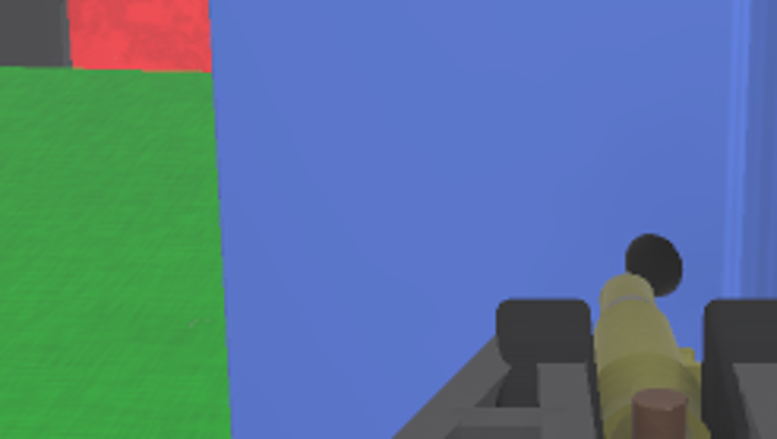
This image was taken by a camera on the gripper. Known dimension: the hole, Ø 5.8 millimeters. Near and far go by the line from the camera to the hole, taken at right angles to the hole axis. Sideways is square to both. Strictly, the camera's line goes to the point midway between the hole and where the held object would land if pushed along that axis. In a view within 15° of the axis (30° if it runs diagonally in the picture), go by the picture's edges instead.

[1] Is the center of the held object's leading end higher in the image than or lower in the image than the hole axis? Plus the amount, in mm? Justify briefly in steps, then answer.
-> Tip at [626, 298], hole at [653, 265]
Gap along the axis ≈ 5.2 mm
Pushed straight in, it lands at [652, 281]
Its miss has a component of 13.6 px down in the image
Scale that way ≈ 10.77 px/mm
Offset = 13.6 / 10.77 = 1.3 mm
Answer: 1.3 mm lower

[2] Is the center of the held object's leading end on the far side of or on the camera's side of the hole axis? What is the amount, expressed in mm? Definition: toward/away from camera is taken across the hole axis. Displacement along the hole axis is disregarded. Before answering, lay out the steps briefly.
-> Tip at [626, 298], hole at [653, 265]
Gap along the axis ≈ 5.2 mm
Pushed straight in, it lands at [652, 281]
Its miss has a component of 9.2 px away from the camera
Scale that way ≈ 9.09 px/mm
Offset = 9.2 / 9.09 = 1.0 mm
Answer: 1.0 mm to the far side

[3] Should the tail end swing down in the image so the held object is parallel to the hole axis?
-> no

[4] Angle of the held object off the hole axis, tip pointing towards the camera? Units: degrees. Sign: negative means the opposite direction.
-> -26
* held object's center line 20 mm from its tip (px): [638, 374]
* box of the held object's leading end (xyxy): [602, 274, 651, 321]
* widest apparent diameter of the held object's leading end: 49 px
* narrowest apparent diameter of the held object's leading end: 46 px
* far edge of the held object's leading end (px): [607, 313]
